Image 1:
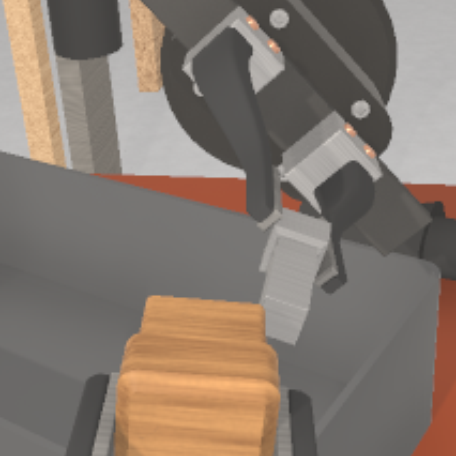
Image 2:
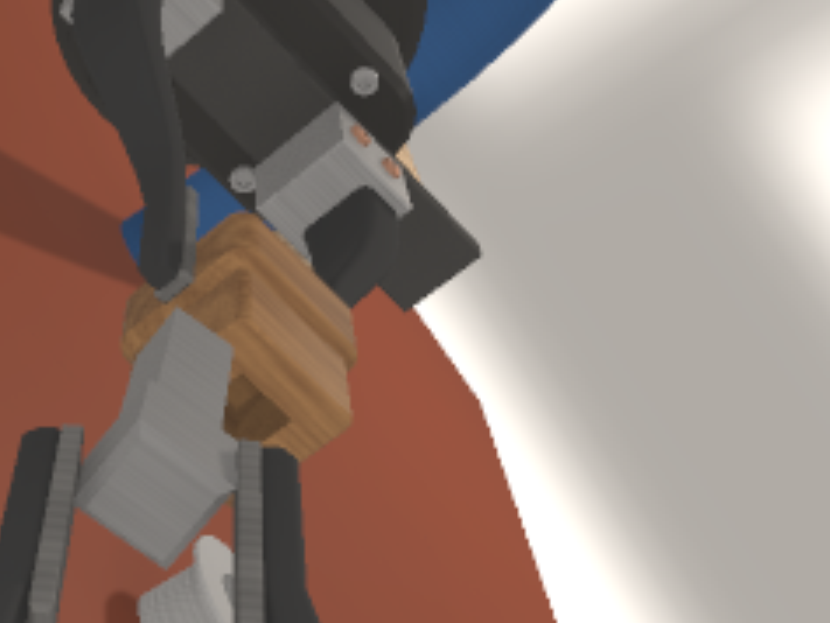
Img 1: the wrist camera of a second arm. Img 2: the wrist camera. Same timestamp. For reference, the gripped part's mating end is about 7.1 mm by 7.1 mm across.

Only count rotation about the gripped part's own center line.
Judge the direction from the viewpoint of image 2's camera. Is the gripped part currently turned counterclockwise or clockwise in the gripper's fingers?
Clockwise
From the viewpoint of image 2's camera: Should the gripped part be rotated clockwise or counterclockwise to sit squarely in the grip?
Counterclockwise
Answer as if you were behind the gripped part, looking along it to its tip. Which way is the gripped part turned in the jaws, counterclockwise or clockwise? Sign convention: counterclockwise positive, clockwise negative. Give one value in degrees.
-32
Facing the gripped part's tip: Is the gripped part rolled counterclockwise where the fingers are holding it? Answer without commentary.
Yes
